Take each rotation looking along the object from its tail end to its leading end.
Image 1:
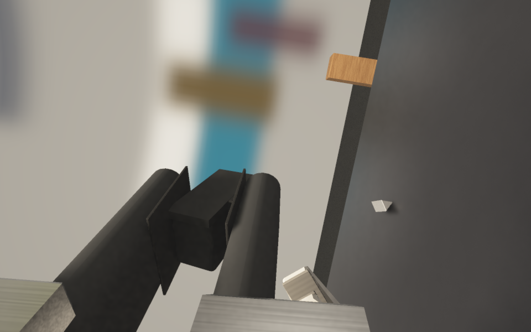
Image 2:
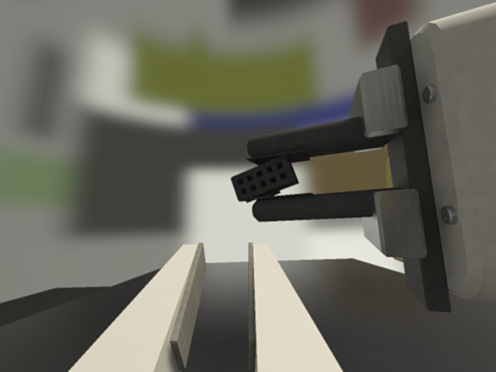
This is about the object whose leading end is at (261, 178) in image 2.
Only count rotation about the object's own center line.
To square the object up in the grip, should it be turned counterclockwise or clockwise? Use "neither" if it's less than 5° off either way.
Counterclockwise
